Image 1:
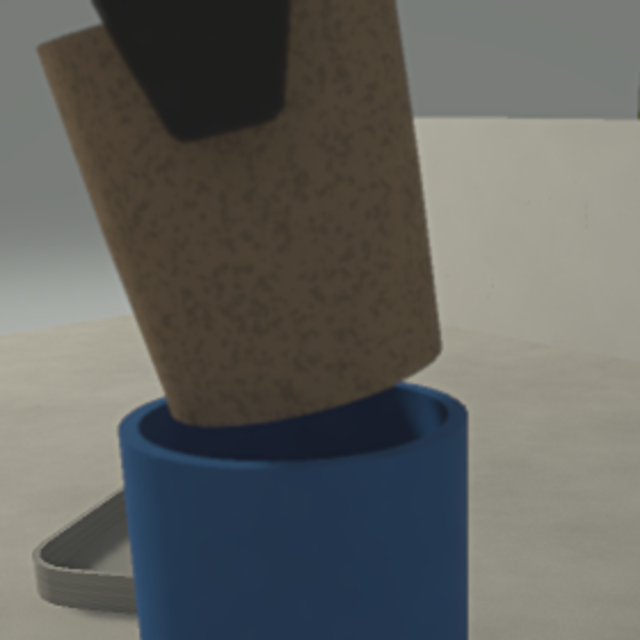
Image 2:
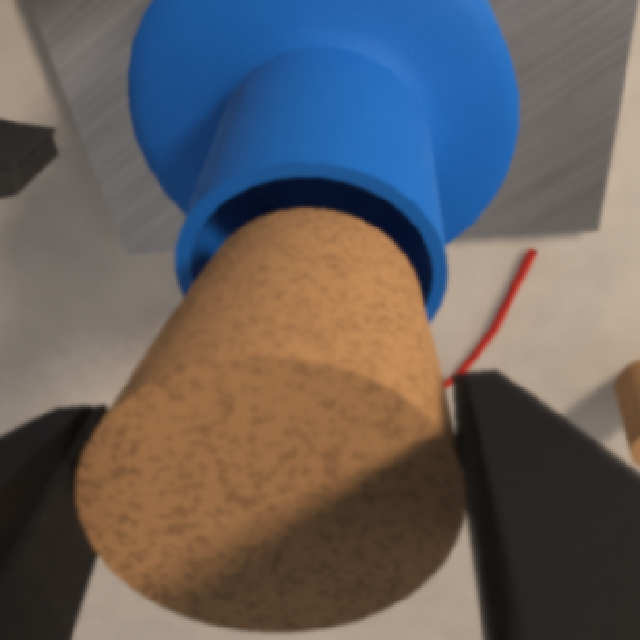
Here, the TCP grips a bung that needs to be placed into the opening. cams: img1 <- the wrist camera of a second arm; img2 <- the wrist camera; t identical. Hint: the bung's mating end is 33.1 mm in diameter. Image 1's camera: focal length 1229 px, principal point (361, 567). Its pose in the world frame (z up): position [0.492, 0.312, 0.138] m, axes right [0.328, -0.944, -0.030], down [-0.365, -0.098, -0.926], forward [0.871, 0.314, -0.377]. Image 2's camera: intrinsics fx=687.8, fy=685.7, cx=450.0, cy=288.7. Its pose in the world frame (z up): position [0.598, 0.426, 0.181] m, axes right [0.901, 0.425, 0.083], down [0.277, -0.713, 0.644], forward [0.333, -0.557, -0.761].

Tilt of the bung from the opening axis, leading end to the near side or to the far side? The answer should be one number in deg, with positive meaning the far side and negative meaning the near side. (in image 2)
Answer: +11

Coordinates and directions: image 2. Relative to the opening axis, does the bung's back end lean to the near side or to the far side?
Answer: near side

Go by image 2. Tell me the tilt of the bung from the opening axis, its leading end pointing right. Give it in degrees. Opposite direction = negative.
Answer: +2

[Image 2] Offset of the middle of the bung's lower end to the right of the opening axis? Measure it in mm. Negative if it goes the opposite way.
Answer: +0.3

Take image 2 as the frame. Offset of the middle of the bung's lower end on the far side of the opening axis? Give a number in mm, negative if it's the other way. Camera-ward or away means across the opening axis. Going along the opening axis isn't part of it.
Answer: +1.6

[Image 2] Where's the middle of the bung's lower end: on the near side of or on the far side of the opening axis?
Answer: far side
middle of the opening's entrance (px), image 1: (293, 416)
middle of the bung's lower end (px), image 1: (306, 376)
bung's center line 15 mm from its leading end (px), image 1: (271, 238)
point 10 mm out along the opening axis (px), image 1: (289, 325)
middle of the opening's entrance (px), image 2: (315, 279)
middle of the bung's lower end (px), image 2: (314, 307)
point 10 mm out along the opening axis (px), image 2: (310, 327)
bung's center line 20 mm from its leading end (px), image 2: (298, 395)
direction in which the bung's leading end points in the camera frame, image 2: [-0.09, -0.48, 0.87]
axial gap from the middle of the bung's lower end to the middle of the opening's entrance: 4.4 mm
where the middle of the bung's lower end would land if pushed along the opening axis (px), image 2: (316, 288)
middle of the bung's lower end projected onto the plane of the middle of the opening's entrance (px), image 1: (308, 415)

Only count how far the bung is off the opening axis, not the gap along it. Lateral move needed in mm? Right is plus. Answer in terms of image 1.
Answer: -1.6 mm

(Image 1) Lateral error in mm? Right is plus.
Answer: 1.6 mm

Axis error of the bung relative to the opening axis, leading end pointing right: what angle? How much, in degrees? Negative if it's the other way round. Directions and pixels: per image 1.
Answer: +11

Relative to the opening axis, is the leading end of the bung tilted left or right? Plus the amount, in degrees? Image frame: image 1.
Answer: 11 degrees right
